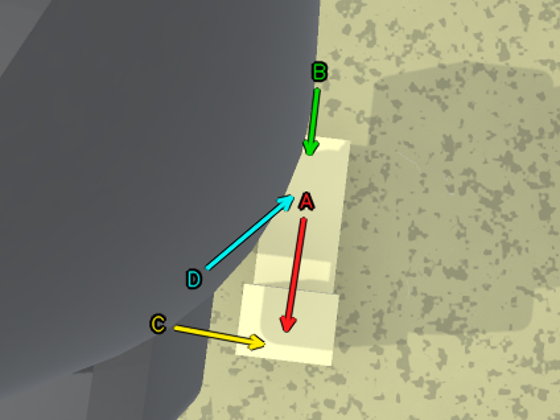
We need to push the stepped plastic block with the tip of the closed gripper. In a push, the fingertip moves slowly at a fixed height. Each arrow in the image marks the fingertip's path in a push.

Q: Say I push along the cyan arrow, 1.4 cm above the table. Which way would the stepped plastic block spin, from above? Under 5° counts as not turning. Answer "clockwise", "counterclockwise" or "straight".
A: clockwise
